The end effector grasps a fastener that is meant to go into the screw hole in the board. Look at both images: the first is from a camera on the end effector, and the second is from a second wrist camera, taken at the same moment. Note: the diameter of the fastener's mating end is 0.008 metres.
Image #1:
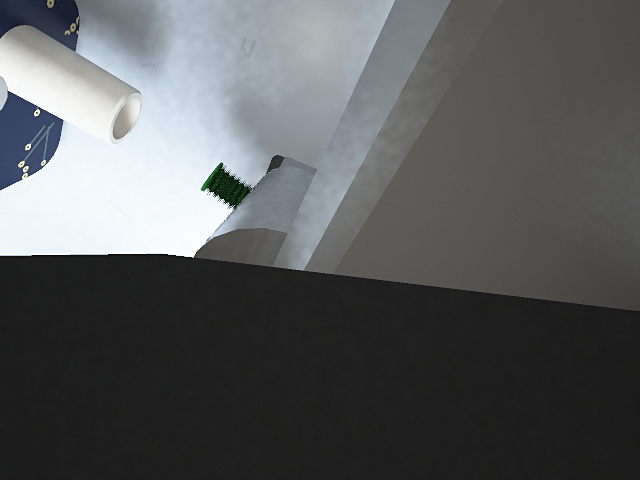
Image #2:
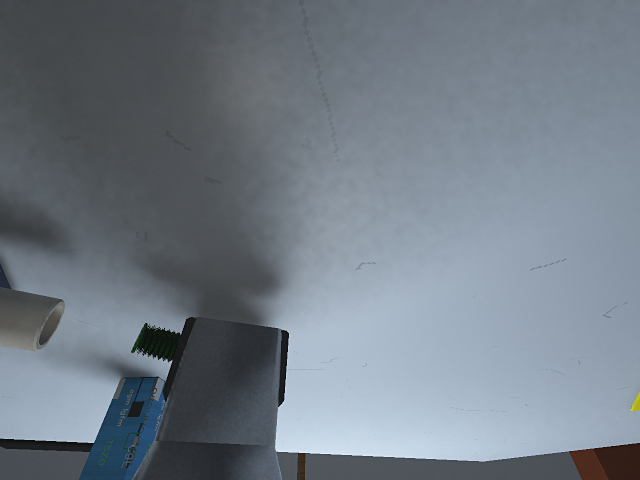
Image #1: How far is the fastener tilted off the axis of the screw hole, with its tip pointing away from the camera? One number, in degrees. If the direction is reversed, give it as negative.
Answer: -1
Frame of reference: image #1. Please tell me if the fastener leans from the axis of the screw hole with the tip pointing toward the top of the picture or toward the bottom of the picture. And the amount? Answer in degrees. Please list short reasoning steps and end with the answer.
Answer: Tip at [210, 175]
10 mm back along its center line: [249, 203]
If it were straight, that would be at [252, 199]
The difference has a component of 5.8 px toward the bottom of the picture
At about 4.38 px/mm, that's 5.8 / 4.38 = 1.3 mm
Its tail end leans asin(1.3 / 10) = 7° that way, so its tip points toward the top of the picture
Answer: Up, 7°
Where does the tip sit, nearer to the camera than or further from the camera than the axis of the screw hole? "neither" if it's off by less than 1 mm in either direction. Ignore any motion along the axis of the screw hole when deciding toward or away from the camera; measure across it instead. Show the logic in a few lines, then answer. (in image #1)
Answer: Image #1: tip at [210, 175], screw hole at [126, 119]
Image #2: tip at [138, 337], screw hole at [51, 324]
Let g be the gap along the axis, d the offset away from image #1's camera, and s the offset downward in image #1
s ≈ 1.7 mm
In image #1 it looks 17.3 mm out along the axis: 0.95 g + 0.32 d = 17.3
In image #2 it looks -0.6 mm across the axis (down is positive): -0.66 d + 0.75 s = -0.6
Solving: g = 17.3 mm, d = 2.8 mm
Answer: Further
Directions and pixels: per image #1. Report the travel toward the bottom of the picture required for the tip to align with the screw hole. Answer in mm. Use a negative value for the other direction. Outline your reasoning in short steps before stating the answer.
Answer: Tip at [210, 175], screw hole at [126, 119]
Gap along the axis ≈ 17.3 mm
Pushed straight in, it lands at [127, 129]
Its miss has a component of 8.9 px toward the bottom of the picture
Scale that way ≈ 5.18 px/mm
Offset = 8.9 / 5.18 = 1.7 mm
Answer: -1.7
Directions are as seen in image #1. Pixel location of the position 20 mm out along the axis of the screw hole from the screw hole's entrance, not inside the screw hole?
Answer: [225, 175]
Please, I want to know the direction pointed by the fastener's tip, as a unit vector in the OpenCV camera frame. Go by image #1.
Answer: [-0.75, -0.57, -0.34]
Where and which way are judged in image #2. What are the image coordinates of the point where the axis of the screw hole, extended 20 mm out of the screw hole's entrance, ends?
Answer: [148, 341]
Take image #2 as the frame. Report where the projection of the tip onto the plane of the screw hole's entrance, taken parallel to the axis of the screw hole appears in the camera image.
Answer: [57, 323]
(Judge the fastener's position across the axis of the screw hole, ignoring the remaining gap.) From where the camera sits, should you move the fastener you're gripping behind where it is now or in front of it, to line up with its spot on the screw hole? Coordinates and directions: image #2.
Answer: In front
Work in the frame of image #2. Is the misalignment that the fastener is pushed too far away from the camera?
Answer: Yes
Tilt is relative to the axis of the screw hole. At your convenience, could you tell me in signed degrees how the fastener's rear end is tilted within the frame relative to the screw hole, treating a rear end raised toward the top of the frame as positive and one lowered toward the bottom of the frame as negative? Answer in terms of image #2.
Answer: -5°
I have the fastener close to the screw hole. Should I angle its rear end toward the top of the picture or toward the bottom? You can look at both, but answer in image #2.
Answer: Top
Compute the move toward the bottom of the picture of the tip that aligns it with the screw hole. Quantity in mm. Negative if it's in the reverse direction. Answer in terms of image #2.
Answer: 0.6
